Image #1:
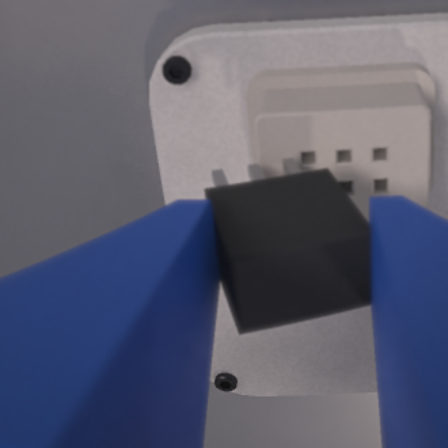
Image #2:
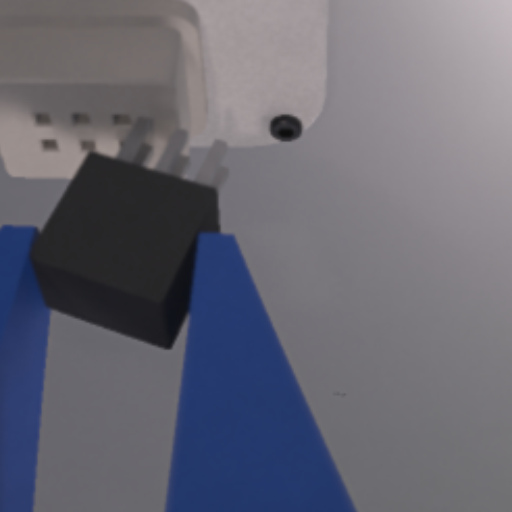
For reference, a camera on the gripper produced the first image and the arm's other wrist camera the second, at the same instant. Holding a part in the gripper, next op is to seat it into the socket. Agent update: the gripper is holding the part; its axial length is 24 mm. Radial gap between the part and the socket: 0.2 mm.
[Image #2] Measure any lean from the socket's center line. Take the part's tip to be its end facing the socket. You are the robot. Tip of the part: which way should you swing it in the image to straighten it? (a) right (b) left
b
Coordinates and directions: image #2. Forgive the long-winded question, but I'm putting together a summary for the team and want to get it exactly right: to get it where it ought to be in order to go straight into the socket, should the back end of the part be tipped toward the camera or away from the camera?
Toward
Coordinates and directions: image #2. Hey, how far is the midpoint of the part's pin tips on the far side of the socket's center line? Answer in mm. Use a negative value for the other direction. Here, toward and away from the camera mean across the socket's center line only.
-2.9
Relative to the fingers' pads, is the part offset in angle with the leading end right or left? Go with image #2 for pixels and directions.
right
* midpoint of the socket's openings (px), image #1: (345, 172)
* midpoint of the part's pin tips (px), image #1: (254, 184)
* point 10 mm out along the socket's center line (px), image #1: (348, 209)
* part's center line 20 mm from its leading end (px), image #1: (295, 263)
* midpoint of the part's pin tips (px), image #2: (183, 146)
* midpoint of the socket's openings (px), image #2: (84, 133)
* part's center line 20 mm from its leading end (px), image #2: (115, 274)
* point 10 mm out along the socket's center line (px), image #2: (72, 197)
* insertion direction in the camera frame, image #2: [0.05, -0.73, 0.69]
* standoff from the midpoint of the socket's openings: 2.0 mm
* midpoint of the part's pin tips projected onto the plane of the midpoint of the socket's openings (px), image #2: (185, 134)
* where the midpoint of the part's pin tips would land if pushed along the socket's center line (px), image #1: (255, 177)
